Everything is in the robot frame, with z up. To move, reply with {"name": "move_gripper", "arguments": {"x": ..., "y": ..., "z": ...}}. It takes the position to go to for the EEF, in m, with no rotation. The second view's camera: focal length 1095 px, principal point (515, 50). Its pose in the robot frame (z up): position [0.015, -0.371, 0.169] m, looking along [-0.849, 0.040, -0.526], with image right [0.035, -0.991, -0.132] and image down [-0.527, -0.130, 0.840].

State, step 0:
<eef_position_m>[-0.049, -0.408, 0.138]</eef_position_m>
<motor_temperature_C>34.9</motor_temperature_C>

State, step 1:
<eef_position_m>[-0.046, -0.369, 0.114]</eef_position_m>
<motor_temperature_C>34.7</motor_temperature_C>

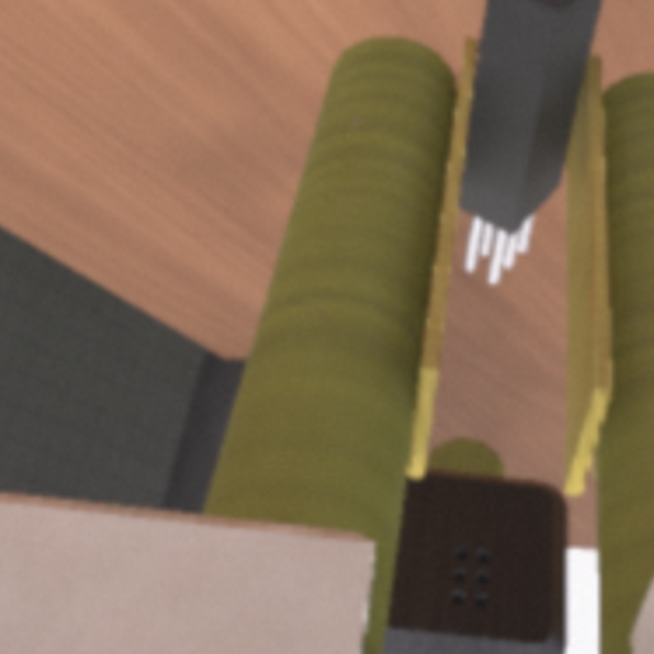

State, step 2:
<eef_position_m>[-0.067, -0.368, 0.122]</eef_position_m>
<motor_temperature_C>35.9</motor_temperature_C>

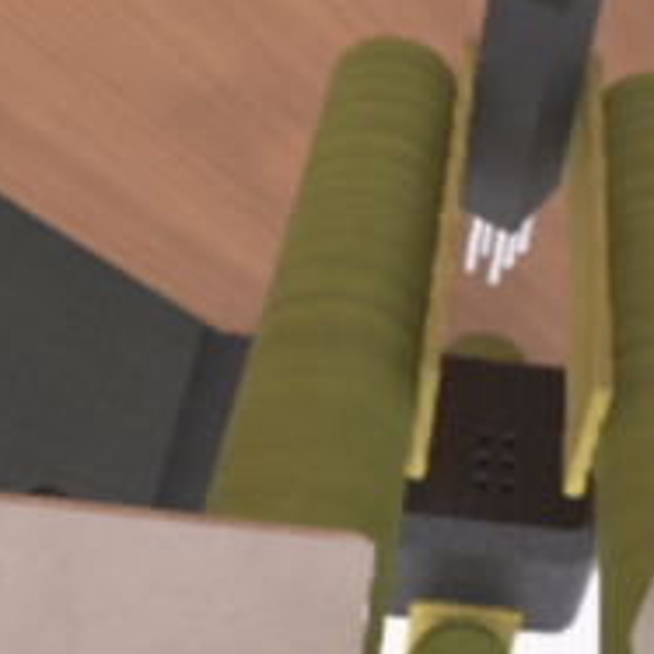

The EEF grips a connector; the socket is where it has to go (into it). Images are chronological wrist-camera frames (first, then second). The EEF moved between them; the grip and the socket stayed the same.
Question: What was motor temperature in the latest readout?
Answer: 35.9 C

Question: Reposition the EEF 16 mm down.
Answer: {"name": "move_gripper", "arguments": {"x": -0.067, "y": -0.368, "z": 0.106}}

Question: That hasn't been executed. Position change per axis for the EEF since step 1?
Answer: [-0.021, 0.001, 0.008]
